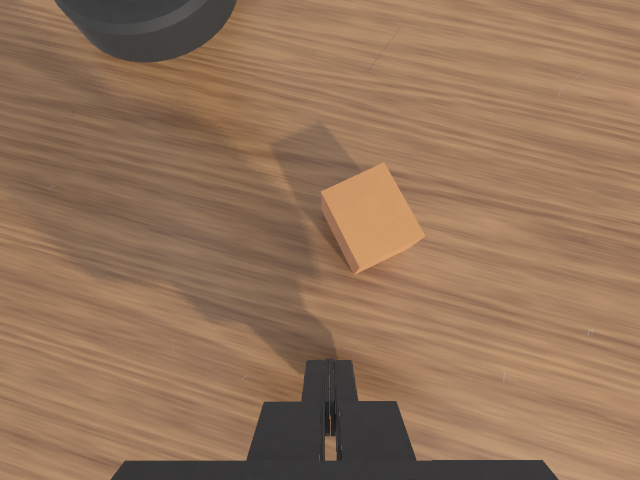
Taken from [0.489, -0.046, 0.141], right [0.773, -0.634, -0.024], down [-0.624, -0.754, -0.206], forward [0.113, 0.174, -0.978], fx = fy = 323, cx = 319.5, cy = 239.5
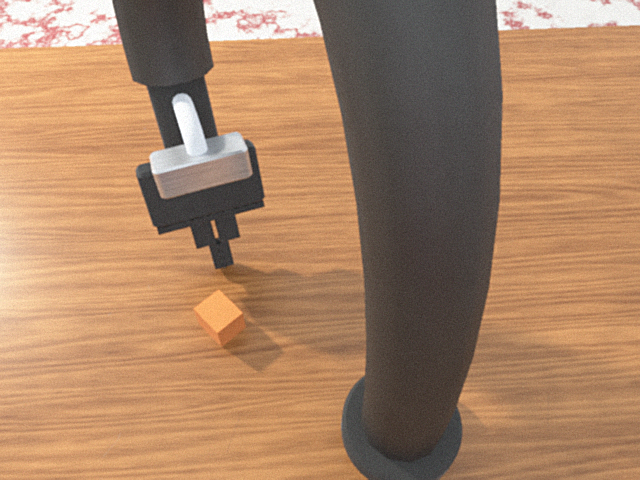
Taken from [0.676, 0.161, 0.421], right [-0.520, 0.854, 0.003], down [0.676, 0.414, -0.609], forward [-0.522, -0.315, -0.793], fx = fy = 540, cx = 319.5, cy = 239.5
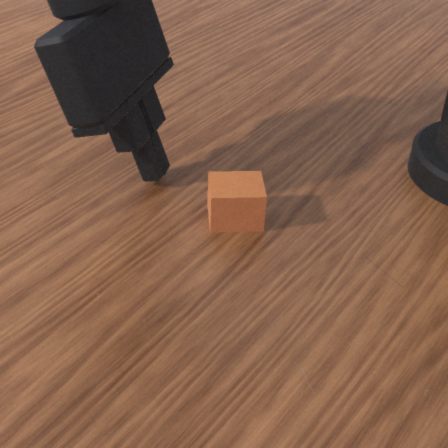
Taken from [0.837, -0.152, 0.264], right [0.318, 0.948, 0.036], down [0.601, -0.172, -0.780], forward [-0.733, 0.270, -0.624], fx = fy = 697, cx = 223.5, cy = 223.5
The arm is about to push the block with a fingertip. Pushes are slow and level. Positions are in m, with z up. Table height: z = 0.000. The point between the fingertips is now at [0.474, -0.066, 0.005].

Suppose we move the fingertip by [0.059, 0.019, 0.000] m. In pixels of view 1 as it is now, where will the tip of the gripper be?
[406, 243]

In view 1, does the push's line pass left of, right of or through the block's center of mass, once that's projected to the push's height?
Right of it

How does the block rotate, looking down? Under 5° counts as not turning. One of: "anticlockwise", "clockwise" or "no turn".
anticlockwise
